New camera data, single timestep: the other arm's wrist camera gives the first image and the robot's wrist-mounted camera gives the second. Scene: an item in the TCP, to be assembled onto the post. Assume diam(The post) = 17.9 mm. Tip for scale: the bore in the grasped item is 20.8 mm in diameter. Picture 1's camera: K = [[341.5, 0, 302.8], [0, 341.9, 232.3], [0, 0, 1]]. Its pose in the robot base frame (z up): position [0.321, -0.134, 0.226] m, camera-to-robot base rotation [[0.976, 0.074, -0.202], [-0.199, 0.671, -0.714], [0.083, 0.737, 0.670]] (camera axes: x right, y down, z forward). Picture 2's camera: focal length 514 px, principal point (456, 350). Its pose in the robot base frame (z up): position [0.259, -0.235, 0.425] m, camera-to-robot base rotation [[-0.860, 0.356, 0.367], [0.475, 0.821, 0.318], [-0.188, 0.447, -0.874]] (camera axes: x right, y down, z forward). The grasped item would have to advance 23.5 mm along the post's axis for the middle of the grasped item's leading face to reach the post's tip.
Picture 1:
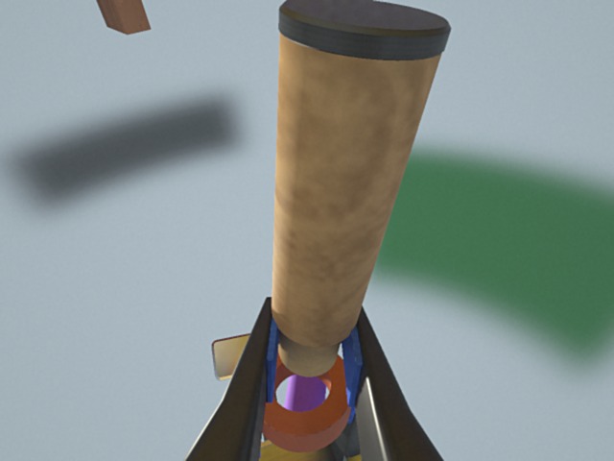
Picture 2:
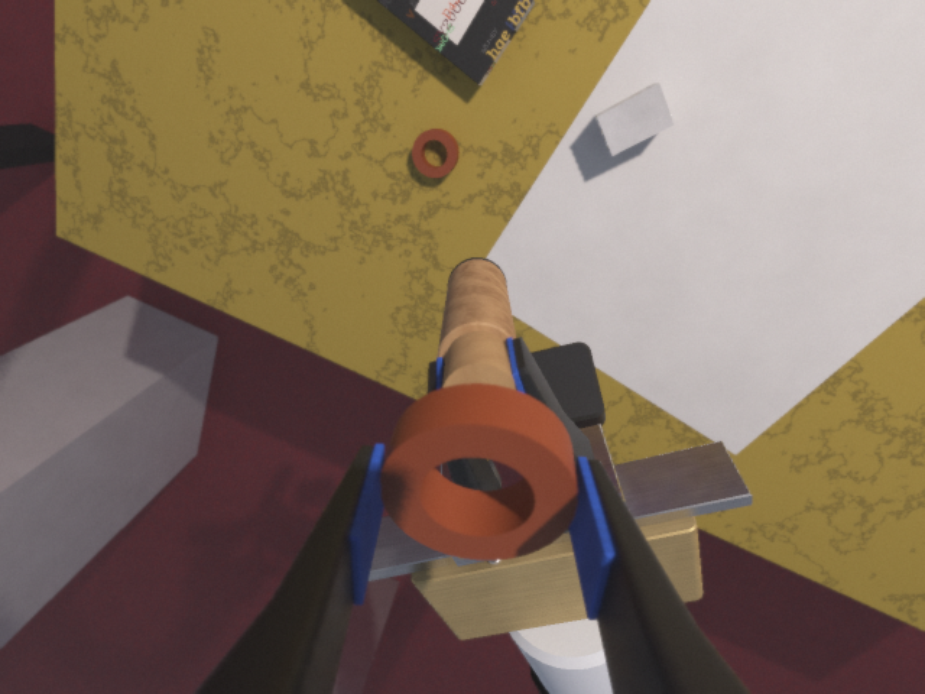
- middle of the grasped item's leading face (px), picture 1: (301, 381)
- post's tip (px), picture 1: (308, 347)
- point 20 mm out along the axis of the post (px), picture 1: (302, 378)
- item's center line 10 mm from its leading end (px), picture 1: (302, 397)
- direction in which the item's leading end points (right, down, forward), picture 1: [-0.04, -0.82, -0.57]
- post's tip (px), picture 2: (478, 396)
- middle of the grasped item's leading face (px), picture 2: (480, 454)
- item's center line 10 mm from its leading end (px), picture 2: (477, 493)
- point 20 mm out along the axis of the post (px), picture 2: (479, 446)
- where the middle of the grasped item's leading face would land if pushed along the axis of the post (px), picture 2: (479, 394)
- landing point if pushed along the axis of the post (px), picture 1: (306, 346)

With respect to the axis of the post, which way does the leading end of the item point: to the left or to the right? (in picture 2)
right

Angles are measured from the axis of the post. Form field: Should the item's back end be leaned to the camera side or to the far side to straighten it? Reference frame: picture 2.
The back end should be leaned 8.2° to the camera side.

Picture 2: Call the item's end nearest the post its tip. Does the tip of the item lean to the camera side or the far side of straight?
It leans to the camera side, by 8.2°.
